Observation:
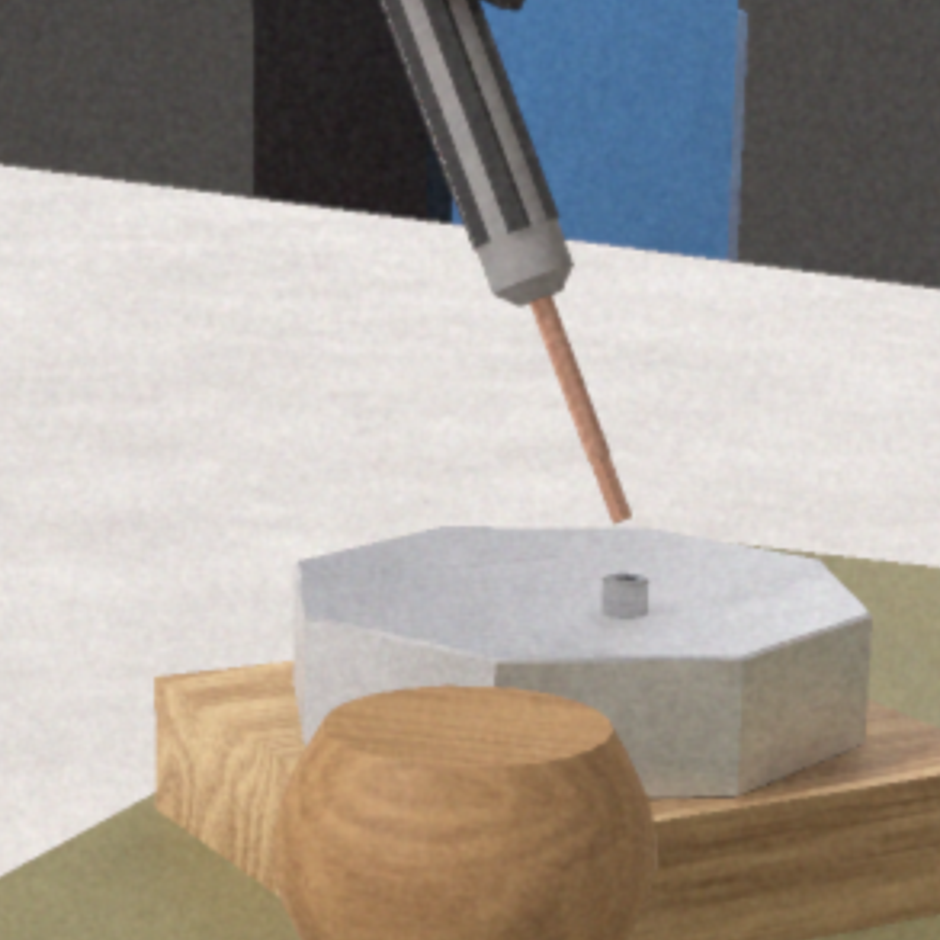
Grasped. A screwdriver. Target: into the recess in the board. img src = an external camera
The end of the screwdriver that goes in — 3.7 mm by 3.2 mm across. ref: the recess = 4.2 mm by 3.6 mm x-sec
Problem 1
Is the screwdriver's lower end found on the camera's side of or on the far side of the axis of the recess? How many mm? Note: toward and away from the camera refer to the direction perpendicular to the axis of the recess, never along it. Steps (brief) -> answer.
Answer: Tip at (623, 521), recess at (625, 578)
Gap along the axis ≈ 9.1 mm
Pushed straight in, it lands at (621, 580)
Its miss has a component of 2.7 px towards the camera
Scale that way ≈ 1.54 px/mm
Offset = 2.7 / 1.54 = 1.8 mm
Answer: 1.8 mm to the camera's side
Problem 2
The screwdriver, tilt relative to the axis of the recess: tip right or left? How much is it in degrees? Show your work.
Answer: Tip at (623, 521)
50 mm back along its center line: (504, 201)
If it were straight, that would be at (634, 180)
The difference has a component of 131.0 px left
At about 6.89 px/mm, that's 131.0 / 6.89 = 19.0 mm
Its upper end leans asin(19.0 / 50) = 22° that way, so its tip points right
Answer: 22 degrees right
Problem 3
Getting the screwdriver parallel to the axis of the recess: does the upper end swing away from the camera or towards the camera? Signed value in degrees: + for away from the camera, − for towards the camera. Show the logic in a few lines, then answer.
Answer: If it were straight, the screwdriver would be seen about 78° from end-on
It's seen about 89° from end-on
Its upper end leans 89 - 78 = 11° away from the camera, so its tip points towards the camera
Answer: -11
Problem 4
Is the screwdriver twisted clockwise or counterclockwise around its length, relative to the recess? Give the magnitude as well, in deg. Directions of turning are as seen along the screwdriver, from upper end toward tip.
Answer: Hard to tell from this view: somewhere between 13 degrees clockwise and 48 degrees counterclockwise. I'd look again from closer, or from another side.
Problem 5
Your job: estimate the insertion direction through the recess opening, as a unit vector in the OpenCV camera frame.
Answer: [-0.04, 0.96, 0.29]
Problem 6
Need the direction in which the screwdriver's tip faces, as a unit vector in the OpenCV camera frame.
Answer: [0.35, 0.93, 0.11]
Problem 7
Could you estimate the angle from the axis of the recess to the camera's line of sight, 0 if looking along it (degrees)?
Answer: 77
